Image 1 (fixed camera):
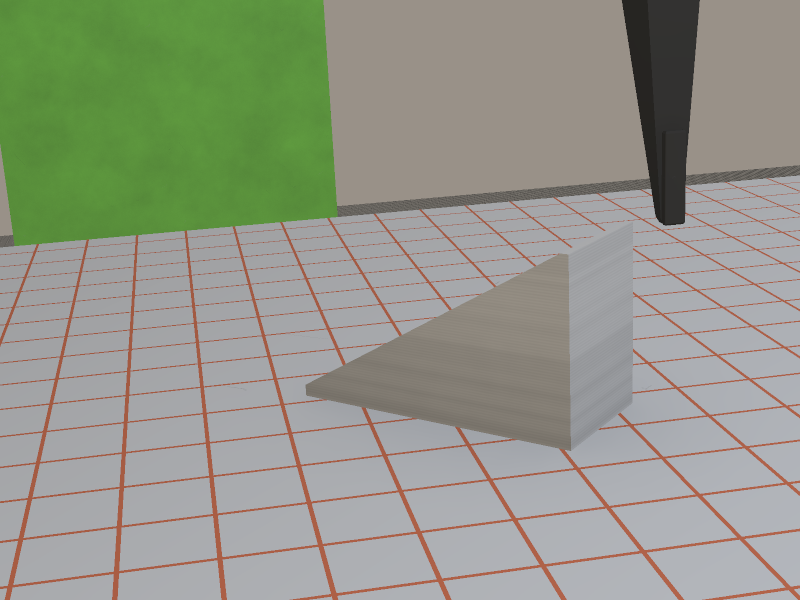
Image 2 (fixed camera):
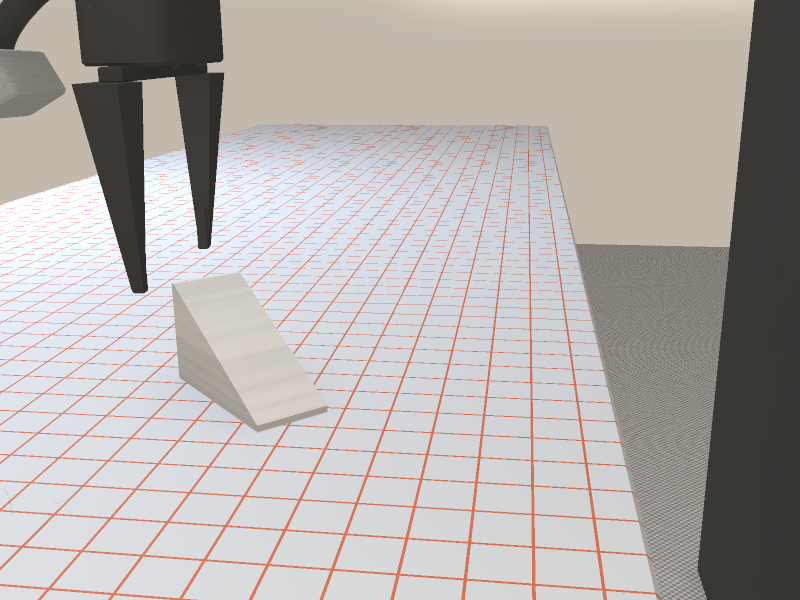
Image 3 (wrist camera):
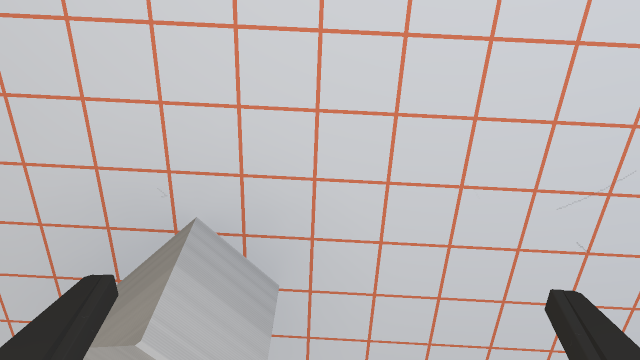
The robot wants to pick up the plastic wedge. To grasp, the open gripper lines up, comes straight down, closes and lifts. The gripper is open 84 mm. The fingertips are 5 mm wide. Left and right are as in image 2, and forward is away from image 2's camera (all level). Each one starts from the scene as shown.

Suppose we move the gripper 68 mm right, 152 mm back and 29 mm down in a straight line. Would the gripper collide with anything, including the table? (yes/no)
yes

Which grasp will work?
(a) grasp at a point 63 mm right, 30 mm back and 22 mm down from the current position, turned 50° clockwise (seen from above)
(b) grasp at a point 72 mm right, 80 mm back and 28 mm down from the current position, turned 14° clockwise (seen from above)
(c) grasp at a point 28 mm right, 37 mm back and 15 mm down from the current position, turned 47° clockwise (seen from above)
(c)

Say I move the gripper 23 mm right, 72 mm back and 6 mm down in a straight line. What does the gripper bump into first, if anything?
The plastic wedge

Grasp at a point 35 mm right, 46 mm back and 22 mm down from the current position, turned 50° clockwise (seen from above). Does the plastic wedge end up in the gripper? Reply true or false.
true

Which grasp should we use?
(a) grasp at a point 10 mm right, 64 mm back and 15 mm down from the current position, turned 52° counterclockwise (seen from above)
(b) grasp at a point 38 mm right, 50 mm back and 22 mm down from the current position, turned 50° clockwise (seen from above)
(b)

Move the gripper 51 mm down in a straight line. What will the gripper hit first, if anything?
The table

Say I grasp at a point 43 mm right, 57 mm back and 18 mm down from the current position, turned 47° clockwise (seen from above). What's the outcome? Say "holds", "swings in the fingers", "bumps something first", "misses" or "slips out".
holds

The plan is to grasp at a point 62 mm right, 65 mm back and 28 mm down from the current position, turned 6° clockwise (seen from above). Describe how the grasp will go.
It slips out of the fingers as they lift.

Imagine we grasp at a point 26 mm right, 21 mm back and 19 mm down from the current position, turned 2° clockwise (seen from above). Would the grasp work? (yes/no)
no

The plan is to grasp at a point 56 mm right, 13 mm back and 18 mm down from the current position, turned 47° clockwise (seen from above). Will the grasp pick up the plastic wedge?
No

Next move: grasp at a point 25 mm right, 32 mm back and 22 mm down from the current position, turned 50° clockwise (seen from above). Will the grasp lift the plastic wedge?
Yes
